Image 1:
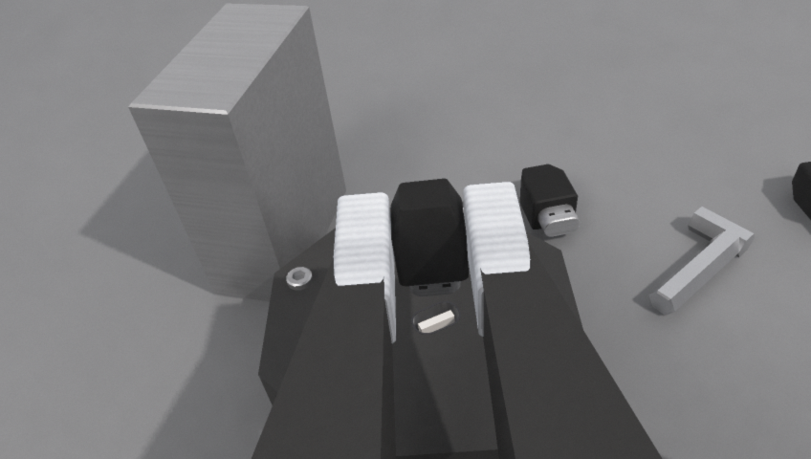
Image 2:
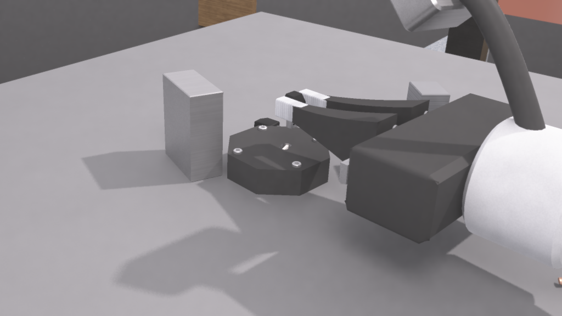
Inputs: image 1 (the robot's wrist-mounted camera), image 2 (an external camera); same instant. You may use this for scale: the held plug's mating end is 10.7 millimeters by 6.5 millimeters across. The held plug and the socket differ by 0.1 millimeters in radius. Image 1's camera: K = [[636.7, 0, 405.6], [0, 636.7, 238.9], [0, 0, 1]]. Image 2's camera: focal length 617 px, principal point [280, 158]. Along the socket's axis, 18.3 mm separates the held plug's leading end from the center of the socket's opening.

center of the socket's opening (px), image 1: [436, 317]
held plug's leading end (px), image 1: [434, 284]
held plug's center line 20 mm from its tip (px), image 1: [426, 213]
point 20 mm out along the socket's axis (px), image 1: [430, 259]
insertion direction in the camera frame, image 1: [0.09, 0.70, 0.70]
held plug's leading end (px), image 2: [292, 125]
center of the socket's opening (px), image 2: [285, 146]
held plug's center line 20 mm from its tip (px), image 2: [293, 100]
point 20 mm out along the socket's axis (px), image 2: [286, 121]
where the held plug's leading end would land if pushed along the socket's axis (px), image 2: [291, 148]
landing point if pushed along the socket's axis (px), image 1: [439, 336]
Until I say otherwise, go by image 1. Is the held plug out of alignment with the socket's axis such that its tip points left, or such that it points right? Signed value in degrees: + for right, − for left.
+1.2
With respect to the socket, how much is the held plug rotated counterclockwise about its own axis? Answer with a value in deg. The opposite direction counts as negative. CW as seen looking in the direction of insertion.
-22.3
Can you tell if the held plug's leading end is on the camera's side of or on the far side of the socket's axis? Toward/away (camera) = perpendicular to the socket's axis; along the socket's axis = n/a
camera's side
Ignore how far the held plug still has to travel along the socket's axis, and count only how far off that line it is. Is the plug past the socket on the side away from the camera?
No
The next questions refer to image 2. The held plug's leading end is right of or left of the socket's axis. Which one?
right
